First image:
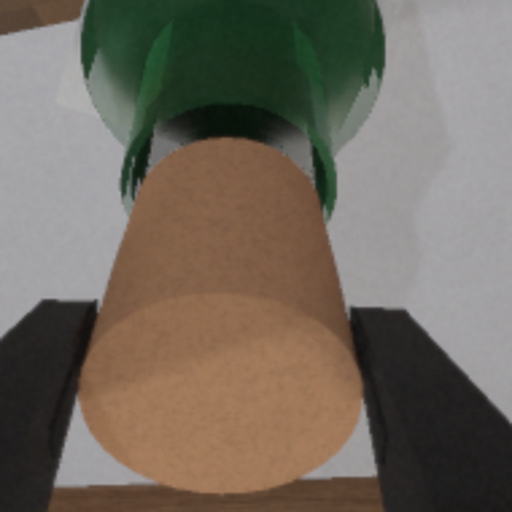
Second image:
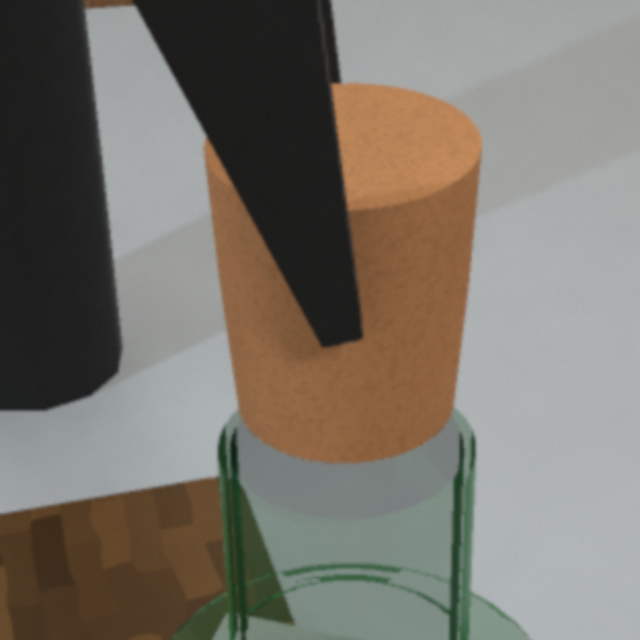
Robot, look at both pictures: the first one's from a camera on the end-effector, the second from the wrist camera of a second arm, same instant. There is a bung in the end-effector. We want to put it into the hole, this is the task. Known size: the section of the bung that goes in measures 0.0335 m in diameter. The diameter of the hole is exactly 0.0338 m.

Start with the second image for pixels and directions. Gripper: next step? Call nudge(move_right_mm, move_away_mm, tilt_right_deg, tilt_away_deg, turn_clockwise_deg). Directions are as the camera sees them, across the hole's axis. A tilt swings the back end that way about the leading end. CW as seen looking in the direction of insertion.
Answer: nudge(0.0, 0.0, 0, 0, 0)
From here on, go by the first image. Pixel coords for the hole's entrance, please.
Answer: (229, 191)
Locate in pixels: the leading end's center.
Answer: (228, 219)
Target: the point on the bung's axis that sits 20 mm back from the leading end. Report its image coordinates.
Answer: (225, 298)
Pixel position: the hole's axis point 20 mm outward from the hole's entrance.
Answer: (226, 262)
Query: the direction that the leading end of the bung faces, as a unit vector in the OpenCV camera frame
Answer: [0.00, -0.56, 0.83]
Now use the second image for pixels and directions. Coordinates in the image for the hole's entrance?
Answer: (346, 445)
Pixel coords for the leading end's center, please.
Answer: (345, 398)
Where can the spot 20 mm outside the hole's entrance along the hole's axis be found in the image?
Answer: (344, 328)
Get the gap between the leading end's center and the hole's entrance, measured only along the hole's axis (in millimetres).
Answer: 8.3 mm
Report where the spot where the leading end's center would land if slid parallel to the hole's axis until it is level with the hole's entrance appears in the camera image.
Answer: (346, 445)
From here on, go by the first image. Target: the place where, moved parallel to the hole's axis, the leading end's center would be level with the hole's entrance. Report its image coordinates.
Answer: (228, 191)
